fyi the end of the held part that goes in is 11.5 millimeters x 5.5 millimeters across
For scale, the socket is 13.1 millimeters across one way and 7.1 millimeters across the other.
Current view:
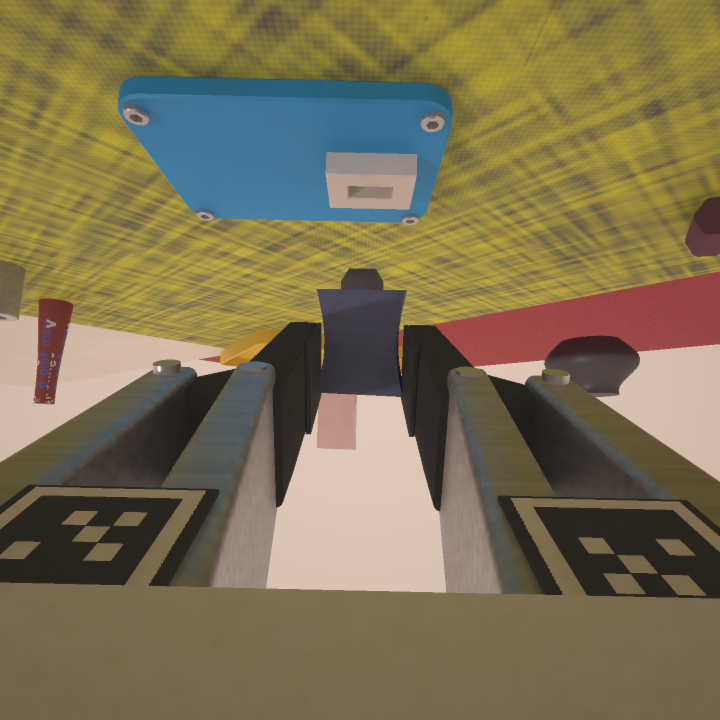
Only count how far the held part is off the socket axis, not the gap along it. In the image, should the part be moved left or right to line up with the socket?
Right
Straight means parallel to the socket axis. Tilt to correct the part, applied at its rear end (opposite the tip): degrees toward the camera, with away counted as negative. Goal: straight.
18°
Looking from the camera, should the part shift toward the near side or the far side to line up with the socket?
Far side
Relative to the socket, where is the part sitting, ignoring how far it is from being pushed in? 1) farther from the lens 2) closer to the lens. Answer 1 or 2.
2
